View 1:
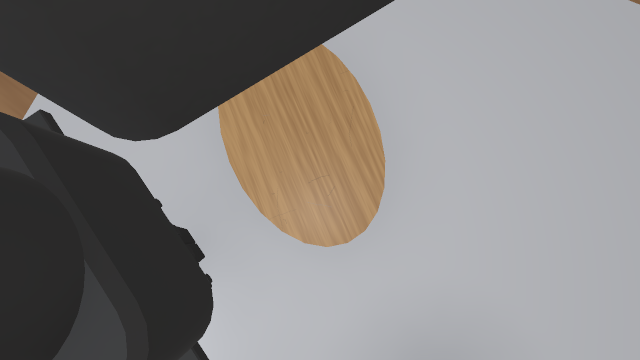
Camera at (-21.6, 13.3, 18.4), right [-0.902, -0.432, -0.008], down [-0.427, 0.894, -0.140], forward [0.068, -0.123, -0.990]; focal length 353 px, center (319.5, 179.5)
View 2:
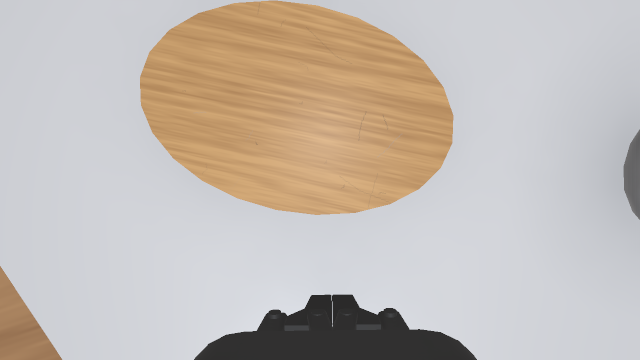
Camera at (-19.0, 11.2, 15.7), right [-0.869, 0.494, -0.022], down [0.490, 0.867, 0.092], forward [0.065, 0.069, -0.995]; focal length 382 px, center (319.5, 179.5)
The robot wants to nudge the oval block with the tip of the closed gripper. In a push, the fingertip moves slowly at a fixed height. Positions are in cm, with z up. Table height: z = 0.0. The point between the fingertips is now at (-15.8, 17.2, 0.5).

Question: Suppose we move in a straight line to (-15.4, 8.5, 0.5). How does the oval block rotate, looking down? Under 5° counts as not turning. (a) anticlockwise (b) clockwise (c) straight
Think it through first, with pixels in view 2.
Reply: The push goes from (332, 309) to (215, 131).
In view 2, it goes mostly up.
The center of mass is at (298, 112).
The push's line passes left of the center of mass.
Pushing up, left of the center of mass, turns it clockwise.
Answer: b

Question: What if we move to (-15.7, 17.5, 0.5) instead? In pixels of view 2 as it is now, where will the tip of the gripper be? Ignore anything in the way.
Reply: (333, 319)
